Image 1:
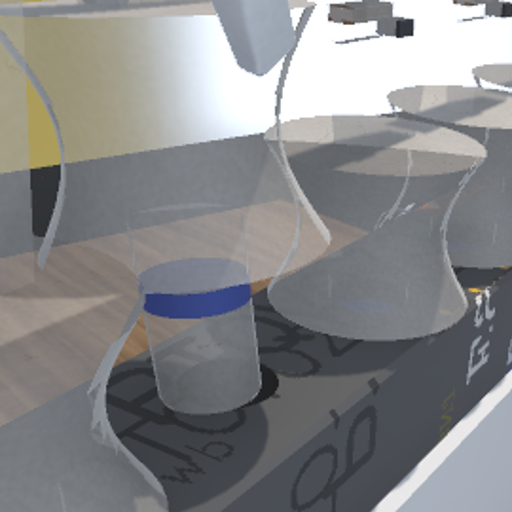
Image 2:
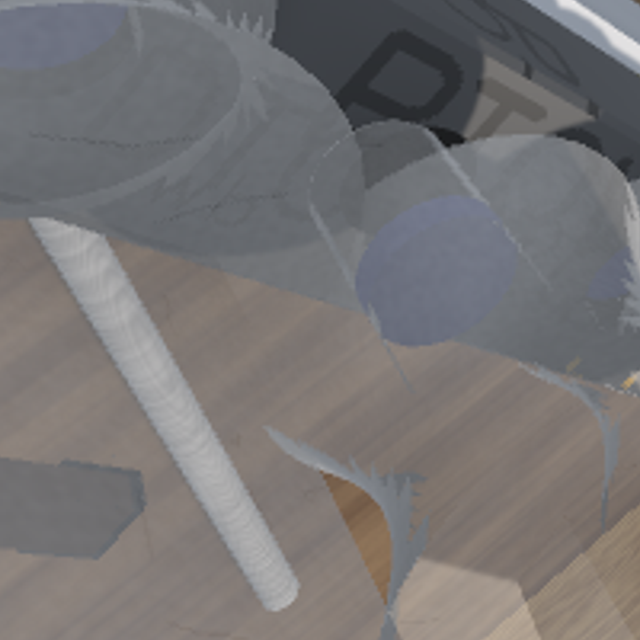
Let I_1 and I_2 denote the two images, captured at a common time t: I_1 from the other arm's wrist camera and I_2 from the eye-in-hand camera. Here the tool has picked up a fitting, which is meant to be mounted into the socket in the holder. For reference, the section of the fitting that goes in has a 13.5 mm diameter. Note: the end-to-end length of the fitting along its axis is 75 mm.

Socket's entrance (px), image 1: [228, 382]
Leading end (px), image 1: [211, 391]
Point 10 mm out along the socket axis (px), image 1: [224, 316]
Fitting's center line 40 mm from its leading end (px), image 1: [161, 63]
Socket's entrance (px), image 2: [410, 183]
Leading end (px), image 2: [377, 178]
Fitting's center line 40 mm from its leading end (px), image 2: [583, 490]
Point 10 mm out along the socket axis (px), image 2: [444, 251]
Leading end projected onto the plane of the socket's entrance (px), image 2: [374, 173]
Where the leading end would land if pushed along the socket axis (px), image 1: [211, 396]
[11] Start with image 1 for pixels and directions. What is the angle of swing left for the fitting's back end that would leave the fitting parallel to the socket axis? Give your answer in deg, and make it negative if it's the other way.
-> -4.3
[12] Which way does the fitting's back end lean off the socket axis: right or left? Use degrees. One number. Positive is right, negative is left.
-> -4.3
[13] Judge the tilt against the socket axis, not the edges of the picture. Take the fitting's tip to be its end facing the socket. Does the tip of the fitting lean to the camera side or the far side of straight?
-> It leans to the camera side, by 4.1°.
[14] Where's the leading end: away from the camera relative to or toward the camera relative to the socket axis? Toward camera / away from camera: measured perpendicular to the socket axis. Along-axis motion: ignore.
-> Toward
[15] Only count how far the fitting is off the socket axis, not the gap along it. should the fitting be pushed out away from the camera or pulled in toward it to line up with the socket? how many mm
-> pushed out away from the camera, 3.5 mm
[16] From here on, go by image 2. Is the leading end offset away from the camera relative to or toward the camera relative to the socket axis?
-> Toward
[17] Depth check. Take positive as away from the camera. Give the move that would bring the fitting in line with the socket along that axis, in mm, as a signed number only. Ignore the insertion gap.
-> +3.3
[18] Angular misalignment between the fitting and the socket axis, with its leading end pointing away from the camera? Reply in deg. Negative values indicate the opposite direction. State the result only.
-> 2.8
